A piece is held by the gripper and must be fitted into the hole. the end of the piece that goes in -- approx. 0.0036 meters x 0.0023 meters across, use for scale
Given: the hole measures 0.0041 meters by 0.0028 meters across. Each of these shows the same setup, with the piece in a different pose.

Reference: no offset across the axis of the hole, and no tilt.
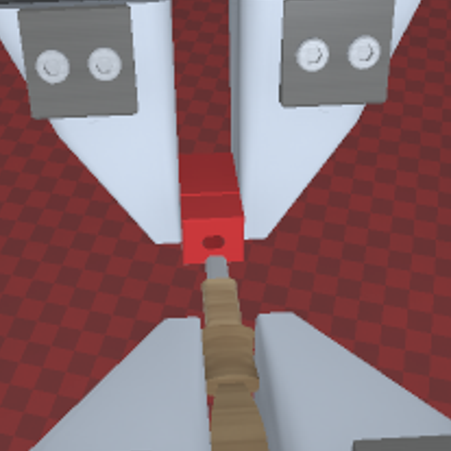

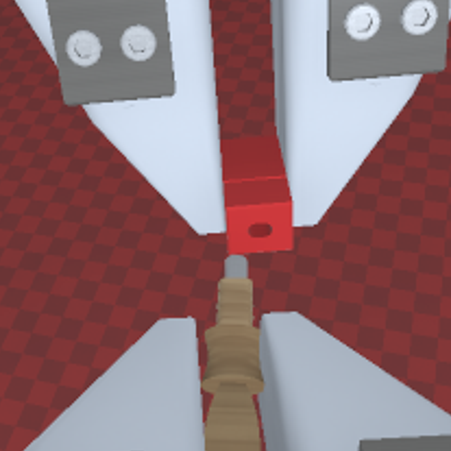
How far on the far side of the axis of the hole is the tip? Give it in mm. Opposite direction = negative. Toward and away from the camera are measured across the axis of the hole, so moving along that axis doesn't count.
5.4
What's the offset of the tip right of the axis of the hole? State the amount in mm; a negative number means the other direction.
-4.5
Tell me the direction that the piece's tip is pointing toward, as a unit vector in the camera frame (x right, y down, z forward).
[0.07, -0.61, 0.79]

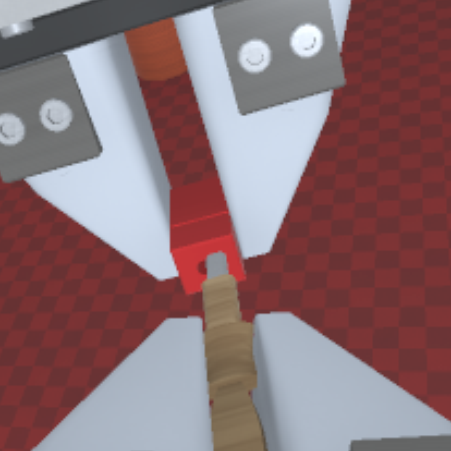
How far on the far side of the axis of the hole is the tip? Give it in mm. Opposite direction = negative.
-1.7
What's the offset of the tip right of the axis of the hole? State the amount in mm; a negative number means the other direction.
1.4
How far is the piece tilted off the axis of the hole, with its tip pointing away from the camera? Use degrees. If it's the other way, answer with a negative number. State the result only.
-7
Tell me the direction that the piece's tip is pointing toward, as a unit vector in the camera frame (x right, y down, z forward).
[-0.05, -0.63, 0.77]
